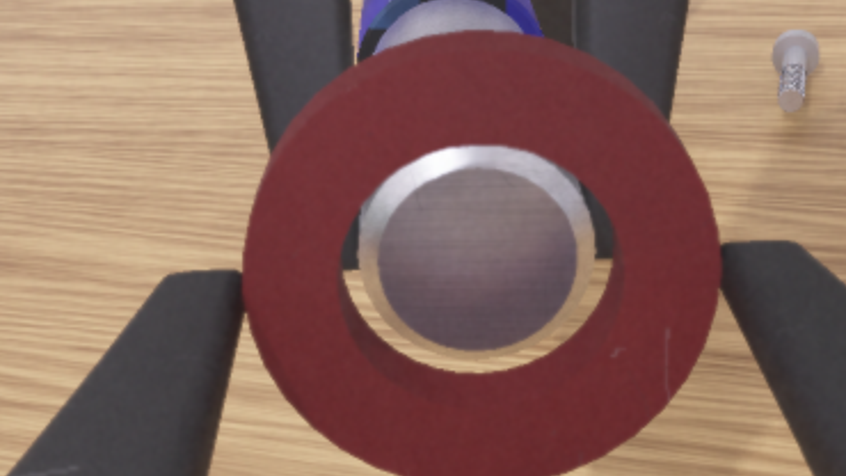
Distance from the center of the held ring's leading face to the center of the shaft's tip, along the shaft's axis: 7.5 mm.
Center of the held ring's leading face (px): (476, 251)
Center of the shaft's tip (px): (477, 261)
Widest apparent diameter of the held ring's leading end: 454 px
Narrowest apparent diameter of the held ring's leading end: 417 px
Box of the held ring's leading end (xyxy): [250, 29, 703, 448]
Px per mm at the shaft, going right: 11.0
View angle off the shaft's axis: 24 degrees
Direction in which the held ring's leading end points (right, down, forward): [0.02, -0.36, 0.93]
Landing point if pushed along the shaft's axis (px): (472, 218)
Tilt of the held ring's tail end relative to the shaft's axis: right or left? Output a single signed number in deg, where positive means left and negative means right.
0
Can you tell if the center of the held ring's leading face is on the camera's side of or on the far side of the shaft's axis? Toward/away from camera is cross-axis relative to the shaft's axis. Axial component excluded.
Camera's side
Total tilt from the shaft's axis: 0 degrees
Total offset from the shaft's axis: 4.3 mm
